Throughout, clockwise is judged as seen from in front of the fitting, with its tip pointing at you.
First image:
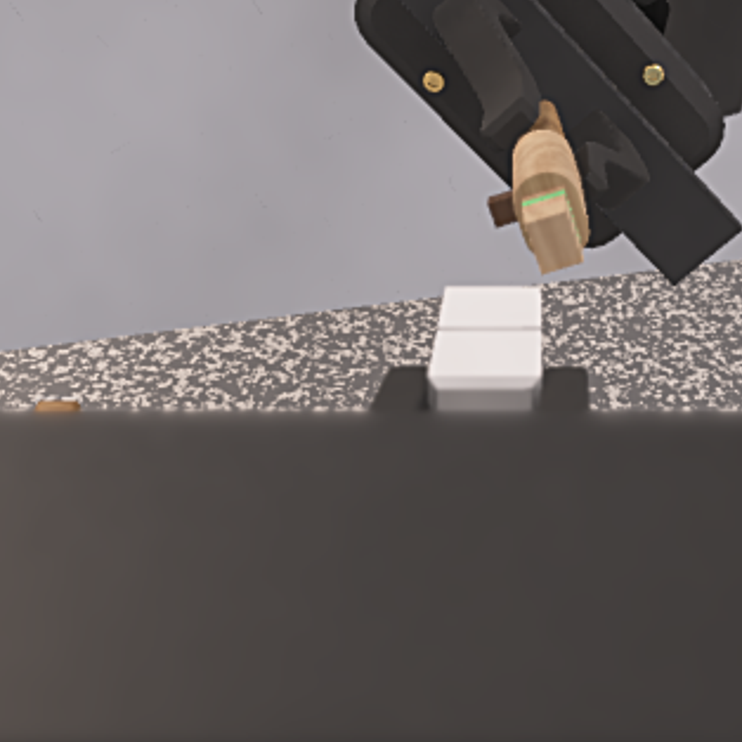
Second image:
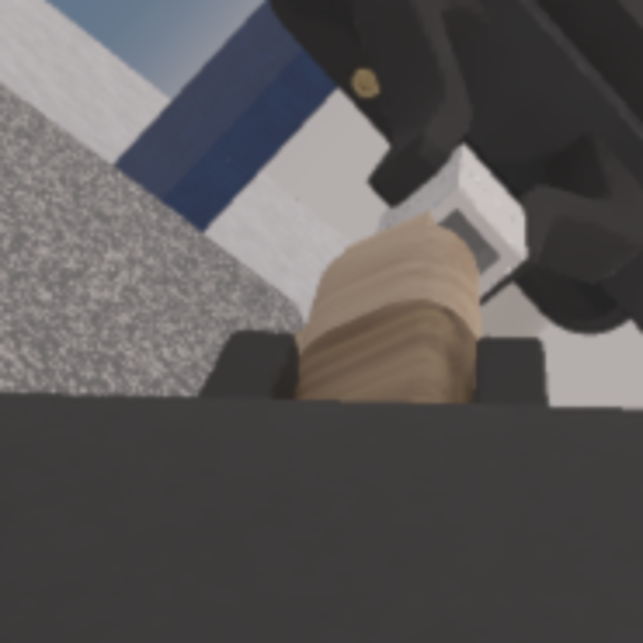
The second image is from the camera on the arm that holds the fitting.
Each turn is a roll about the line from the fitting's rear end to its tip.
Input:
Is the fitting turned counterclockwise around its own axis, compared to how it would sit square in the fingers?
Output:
No
